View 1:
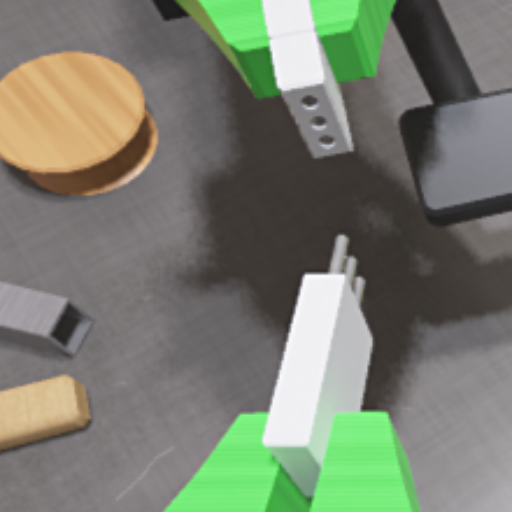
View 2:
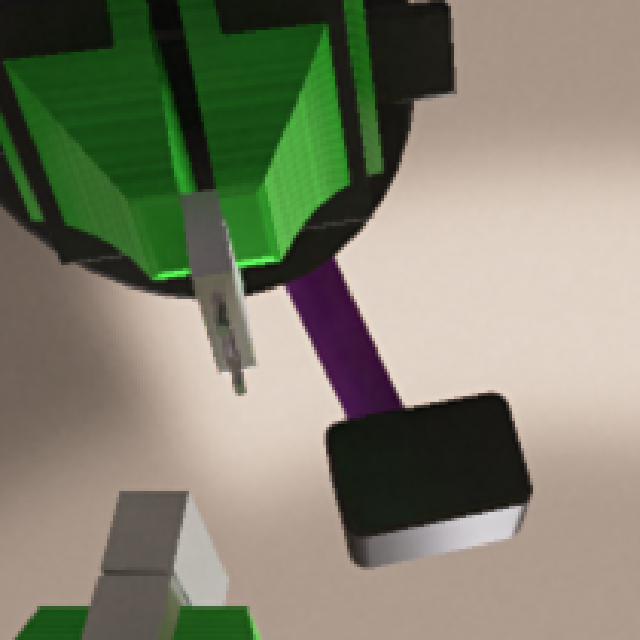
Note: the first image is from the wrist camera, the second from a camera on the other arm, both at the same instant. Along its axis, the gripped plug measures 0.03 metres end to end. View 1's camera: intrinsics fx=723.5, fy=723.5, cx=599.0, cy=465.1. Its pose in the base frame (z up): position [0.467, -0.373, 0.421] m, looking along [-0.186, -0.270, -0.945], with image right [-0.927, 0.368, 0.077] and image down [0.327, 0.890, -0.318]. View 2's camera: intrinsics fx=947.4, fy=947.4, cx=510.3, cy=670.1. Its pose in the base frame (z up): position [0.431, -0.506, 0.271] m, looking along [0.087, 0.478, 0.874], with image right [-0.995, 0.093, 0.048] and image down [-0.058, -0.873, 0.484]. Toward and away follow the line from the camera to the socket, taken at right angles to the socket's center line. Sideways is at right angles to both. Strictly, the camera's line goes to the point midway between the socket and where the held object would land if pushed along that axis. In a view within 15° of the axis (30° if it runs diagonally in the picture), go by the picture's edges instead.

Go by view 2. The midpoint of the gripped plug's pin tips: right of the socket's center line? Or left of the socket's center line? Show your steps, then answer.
Tip at (231, 361), socket at (178, 534)
Gap along the axis ≈ 24.8 mm
Pushed straight in, it lands at (195, 548)
Its miss has a component of 19.5 px right
Scale that way ≈ 11.49 px/mm
Offset = 19.5 / 11.49 = 1.7 mm
So: Right
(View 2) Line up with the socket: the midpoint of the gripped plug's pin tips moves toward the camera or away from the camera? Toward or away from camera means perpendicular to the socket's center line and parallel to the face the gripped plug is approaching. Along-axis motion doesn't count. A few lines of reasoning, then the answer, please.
View 2: tip at (231, 361), socket at (178, 534)
View 1: tip at (351, 260), socket at (318, 122)
Let g be the gap along the axis, d the offset away from view 2's camera, and s the offset to the right in view 2
s ≈ 1.7 mm
In view 2 it looks 19.2 mm out along the axis: 0.81 g - 0.59 d + 0.01 s = 19.2
In view 1 it looks 0.6 mm across the axis (right is positive): -0.54 d + 0.84 s = 0.6
Solving: g = 24.8 mm, d = 1.5 mm
So: Toward
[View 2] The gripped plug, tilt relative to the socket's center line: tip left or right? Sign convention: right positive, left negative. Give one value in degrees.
10
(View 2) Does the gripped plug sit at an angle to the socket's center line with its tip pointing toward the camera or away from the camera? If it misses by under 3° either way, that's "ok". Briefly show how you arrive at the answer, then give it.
Tip at (231, 361)
30 mm back along its center line: (212, 238)
If it were straight, that would be at (265, 189)
The difference has a component of 56.6 px away from the camera
At about 6.92 px/mm, that's 56.6 / 6.92 = 8.2 mm
Its tail end leans asin(8.2 / 30) = 16° that way, so its tip points toward the camera
So: Toward
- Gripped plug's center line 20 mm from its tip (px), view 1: (323, 392)
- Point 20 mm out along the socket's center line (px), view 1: (342, 241)
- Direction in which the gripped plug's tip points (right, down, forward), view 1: [-0.01, -0.87, 0.49]
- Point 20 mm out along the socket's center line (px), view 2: (210, 378)
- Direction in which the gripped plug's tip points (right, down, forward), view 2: [0.27, 0.73, -0.63]
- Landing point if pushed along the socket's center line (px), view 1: (320, 109)
